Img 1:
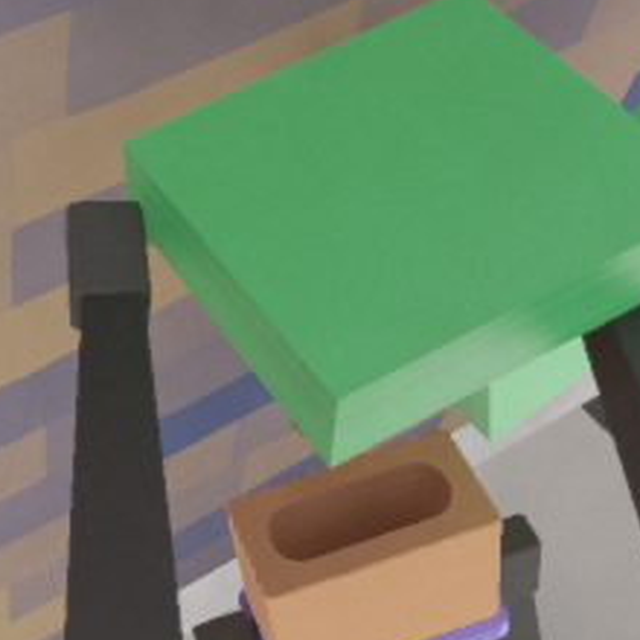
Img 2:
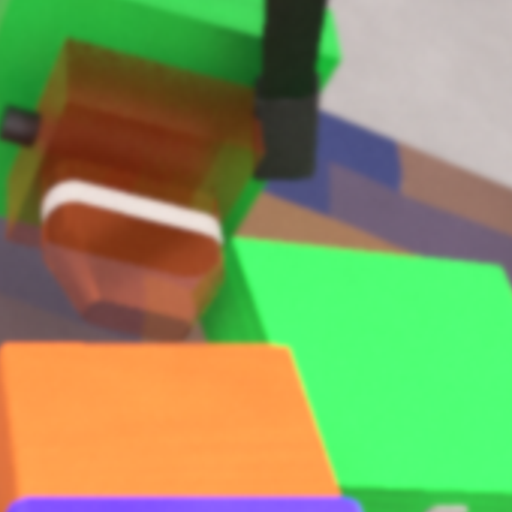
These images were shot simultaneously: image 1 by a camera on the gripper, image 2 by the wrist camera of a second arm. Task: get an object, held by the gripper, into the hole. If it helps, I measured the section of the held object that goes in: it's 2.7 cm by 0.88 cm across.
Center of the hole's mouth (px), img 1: (359, 510)
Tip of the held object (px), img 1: (370, 430)
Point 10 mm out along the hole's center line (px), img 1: (355, 473)
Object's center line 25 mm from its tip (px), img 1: (386, 325)
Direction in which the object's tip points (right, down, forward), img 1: [0.12, 0.64, 0.76]
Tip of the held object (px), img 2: (136, 322)
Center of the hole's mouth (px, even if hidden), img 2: (133, 399)
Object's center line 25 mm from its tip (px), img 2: (130, 204)
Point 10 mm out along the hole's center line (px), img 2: (122, 350)
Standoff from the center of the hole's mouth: 17 mm
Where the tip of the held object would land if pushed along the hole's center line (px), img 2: (156, 405)
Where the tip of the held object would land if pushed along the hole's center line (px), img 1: (376, 498)
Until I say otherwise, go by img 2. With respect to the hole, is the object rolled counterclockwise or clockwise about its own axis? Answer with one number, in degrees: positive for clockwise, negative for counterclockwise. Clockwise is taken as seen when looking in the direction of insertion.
-12.4
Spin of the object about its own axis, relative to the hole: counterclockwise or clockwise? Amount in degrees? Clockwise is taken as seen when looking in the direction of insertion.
12.4 deg counterclockwise
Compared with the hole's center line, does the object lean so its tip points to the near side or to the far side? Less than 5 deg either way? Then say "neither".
neither
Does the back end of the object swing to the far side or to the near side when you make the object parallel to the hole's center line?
Far side
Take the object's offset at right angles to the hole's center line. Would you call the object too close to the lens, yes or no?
No
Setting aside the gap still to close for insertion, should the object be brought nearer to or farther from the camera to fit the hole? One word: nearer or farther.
nearer
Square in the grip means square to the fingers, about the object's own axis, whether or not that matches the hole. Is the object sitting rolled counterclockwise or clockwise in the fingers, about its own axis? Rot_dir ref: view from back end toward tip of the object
Counterclockwise
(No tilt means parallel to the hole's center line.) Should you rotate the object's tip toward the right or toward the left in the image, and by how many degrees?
Toward the right, 7.2°
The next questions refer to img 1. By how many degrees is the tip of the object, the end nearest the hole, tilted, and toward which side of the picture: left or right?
7.1° to the left
